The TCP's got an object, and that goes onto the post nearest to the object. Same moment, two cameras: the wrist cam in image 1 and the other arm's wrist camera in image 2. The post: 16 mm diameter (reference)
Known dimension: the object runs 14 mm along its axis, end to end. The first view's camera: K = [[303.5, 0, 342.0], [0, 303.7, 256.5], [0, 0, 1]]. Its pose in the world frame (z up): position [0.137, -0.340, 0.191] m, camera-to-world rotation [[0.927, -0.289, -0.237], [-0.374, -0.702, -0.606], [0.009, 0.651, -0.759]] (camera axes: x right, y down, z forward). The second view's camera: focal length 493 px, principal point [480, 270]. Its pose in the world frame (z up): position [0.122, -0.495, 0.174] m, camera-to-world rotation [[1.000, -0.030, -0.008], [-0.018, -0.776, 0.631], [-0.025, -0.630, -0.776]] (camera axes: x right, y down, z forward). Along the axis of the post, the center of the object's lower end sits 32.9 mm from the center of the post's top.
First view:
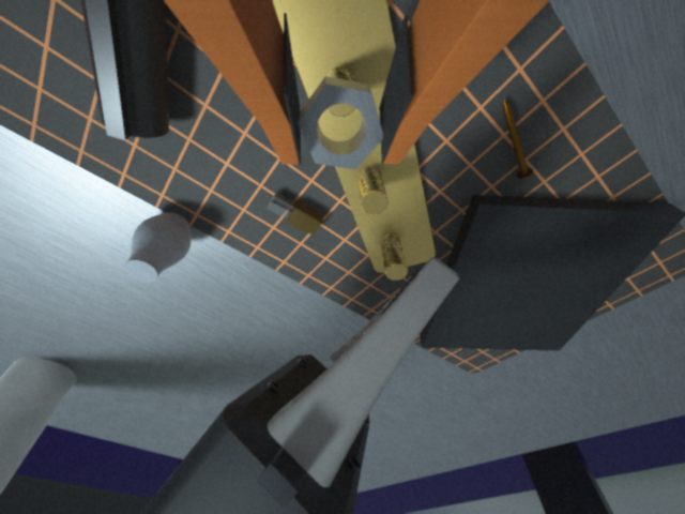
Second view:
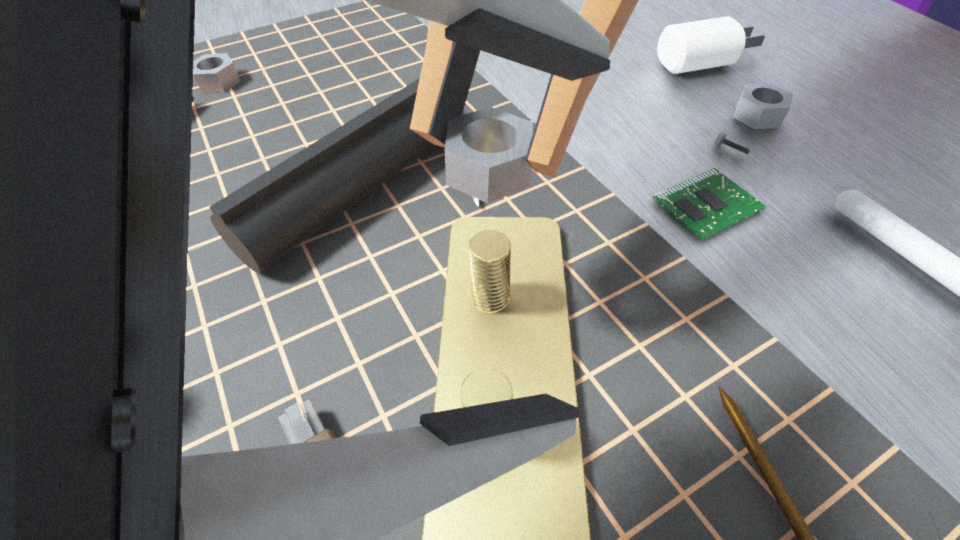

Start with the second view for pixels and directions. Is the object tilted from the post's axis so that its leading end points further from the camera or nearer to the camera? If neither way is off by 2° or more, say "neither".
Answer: neither
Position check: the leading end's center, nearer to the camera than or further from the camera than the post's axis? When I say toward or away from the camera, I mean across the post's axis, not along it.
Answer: Further
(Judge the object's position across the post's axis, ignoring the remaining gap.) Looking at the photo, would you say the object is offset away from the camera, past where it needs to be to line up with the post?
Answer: Yes
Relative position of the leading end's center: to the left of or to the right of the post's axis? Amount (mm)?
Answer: 0 mm
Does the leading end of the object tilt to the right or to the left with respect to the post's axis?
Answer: Left
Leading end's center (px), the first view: [339, 118]
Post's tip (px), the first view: [340, 99]
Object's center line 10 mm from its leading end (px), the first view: [341, 127]
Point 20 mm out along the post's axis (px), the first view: [341, 111]
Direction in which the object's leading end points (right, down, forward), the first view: [-0.05, -0.64, 0.77]
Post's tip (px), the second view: [489, 243]
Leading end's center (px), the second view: [488, 171]
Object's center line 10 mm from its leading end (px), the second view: [489, 145]
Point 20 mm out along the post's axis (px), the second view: [489, 203]
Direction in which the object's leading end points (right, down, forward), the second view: [-0.02, 0.63, 0.78]
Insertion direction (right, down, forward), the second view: [0.03, 0.63, 0.78]
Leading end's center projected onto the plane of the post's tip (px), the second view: [489, 241]
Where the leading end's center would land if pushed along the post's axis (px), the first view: [339, 96]
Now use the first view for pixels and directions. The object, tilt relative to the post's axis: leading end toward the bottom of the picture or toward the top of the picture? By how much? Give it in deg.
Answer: 1° down
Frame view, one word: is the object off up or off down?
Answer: up
